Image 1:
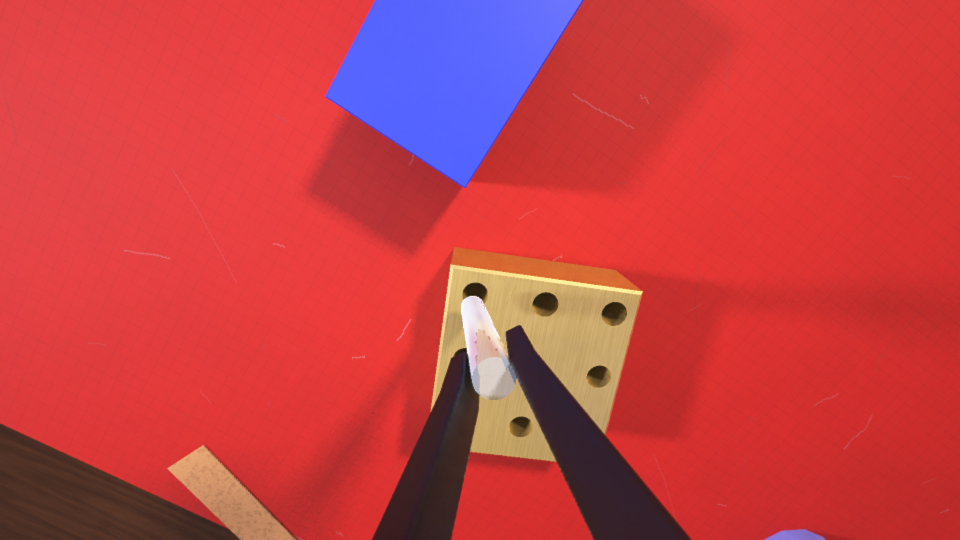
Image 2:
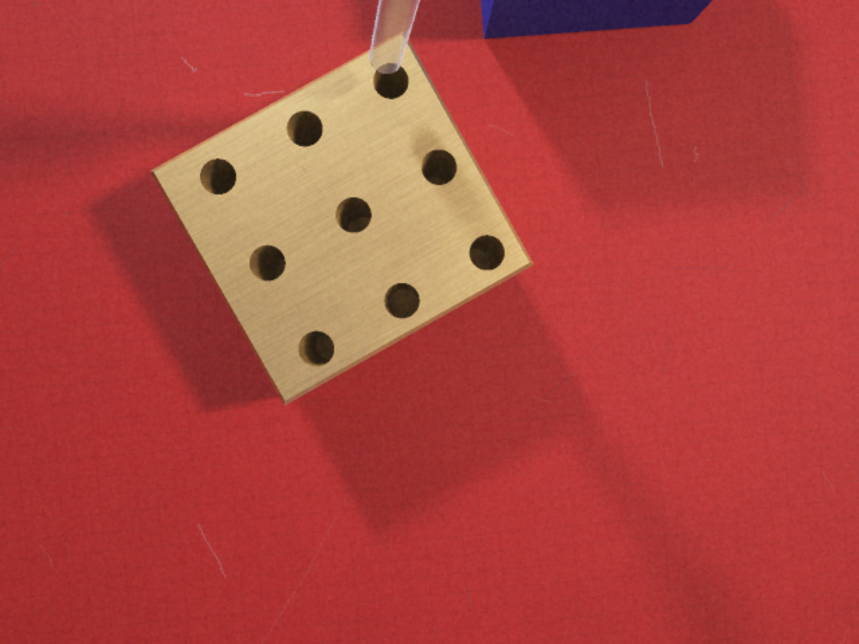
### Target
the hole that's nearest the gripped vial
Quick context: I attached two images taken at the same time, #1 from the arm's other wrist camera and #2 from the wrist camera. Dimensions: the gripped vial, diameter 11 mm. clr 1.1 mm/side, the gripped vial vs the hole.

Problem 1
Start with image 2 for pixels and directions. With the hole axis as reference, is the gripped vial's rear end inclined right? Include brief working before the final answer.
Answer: Tip at (385, 59)
30 mm back along its center line: (397, 8)
If it were straight, that would be at (380, 13)
The difference has a component of 16.9 px right
At about 3.48 px/mm, that's 16.9 / 3.48 = 4.9 mm
Its rear end leans asin(4.9 / 30) = 9° that way, so its tip points left
Answer: Yes
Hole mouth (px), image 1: (475, 294)
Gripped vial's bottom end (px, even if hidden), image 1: (472, 307)
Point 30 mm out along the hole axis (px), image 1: (475, 316)
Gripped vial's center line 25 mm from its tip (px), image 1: (476, 319)
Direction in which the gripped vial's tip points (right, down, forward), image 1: [-0.08, -0.10, 0.99]
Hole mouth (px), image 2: (390, 81)
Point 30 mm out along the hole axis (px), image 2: (387, 42)
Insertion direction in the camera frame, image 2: [-0.03, -0.01, 1.00]
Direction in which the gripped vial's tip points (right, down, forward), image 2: [-0.19, 0.04, 0.98]
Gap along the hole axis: 16.3 mm
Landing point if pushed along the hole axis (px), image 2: (387, 79)
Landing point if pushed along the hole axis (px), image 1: (472, 296)
